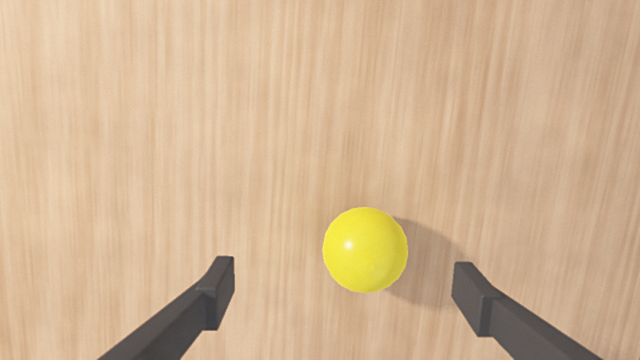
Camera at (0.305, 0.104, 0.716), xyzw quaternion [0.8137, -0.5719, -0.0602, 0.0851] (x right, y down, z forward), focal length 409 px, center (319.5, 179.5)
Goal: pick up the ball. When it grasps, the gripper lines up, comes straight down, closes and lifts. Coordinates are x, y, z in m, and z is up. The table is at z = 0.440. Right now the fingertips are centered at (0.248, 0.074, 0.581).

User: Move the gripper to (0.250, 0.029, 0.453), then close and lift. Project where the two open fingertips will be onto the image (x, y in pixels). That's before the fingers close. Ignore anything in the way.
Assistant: (340, 209) and (455, 211)

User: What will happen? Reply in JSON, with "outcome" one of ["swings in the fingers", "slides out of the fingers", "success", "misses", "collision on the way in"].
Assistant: {"outcome": "collision on the way in"}

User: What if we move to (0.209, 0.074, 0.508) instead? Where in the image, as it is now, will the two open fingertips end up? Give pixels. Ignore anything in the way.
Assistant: (241, 277) and (381, 281)

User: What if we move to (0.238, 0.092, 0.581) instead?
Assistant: (179, 283) and (396, 288)

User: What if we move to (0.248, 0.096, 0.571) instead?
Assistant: (185, 243) and (389, 248)

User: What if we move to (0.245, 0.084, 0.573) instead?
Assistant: (212, 261) and (417, 266)

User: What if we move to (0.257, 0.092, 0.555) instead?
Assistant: (215, 212) and (403, 217)

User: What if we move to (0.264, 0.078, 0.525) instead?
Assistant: (260, 191) and (420, 195)

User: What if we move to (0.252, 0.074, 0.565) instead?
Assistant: (247, 245) and (443, 250)
